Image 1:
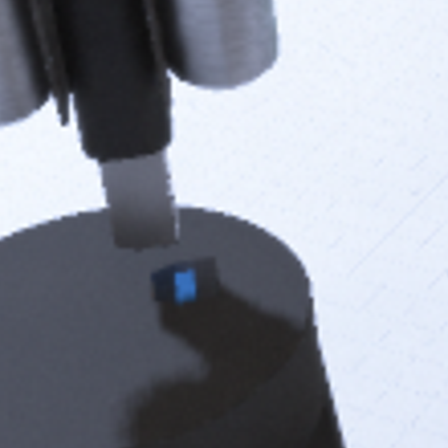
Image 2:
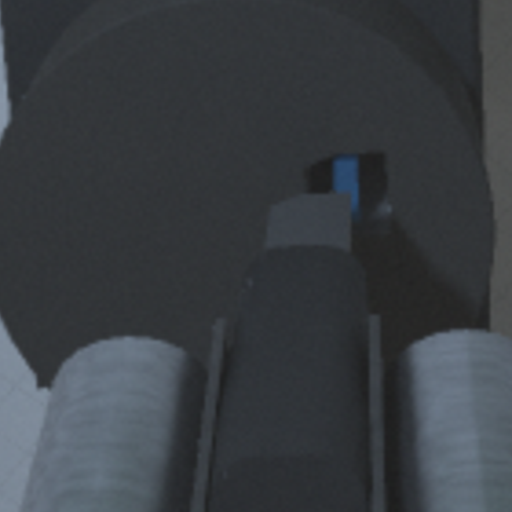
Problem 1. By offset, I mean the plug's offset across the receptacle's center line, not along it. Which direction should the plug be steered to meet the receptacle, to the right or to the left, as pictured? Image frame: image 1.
It should be steered to the right.
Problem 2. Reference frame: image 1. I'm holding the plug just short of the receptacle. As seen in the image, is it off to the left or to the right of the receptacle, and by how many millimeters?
To the left, 3.1 mm
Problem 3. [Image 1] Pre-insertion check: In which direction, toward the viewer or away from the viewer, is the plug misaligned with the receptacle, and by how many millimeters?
Away from the viewer, 0.6 mm
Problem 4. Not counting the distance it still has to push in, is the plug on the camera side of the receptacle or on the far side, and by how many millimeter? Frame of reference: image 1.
On the far side, 0.6 mm.
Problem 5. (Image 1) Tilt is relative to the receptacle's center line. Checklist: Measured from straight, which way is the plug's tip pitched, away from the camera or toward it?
The tip is pitched 4° toward the camera.
